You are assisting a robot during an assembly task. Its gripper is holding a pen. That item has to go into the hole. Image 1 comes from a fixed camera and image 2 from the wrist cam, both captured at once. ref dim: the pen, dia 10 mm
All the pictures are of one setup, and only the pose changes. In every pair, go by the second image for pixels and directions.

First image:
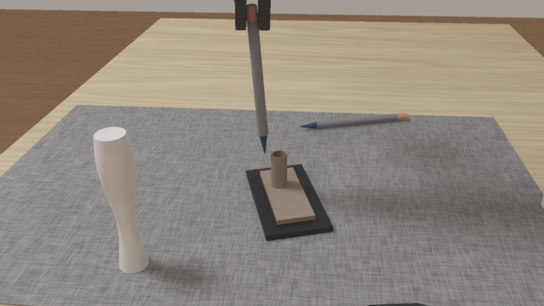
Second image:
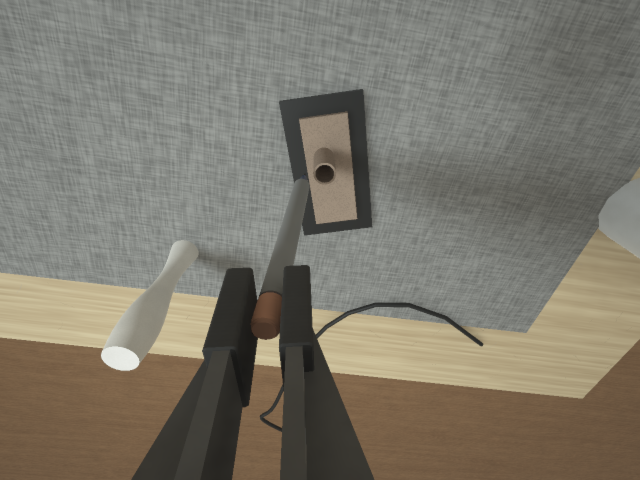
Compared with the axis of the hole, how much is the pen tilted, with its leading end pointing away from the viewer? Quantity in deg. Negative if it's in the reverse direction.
0
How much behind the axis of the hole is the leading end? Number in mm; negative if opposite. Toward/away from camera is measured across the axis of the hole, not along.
0.0
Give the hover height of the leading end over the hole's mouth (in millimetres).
1.4 mm

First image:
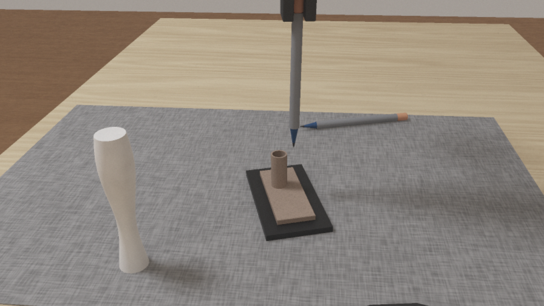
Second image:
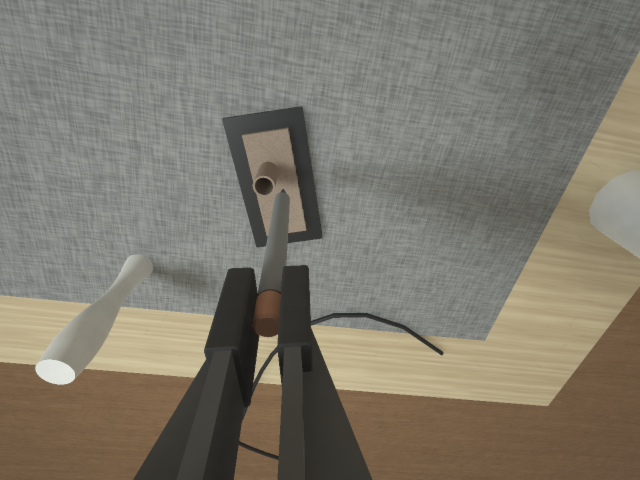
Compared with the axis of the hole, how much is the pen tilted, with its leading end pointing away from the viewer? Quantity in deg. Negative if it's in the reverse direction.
3
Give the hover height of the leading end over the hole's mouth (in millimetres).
6.8 mm

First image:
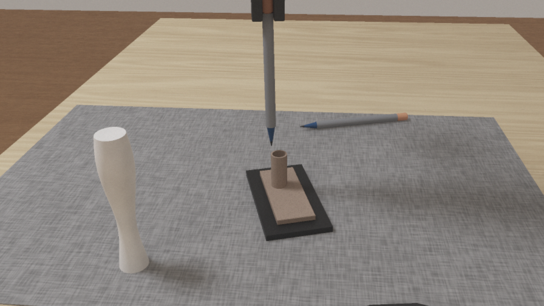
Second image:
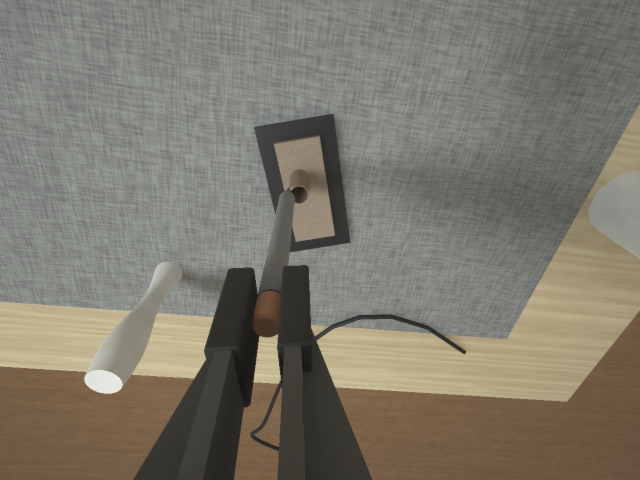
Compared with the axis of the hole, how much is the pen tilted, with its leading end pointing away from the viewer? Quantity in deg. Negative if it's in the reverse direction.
3
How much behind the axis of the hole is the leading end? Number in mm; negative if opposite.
-6.7
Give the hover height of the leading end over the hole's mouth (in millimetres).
5.4 mm
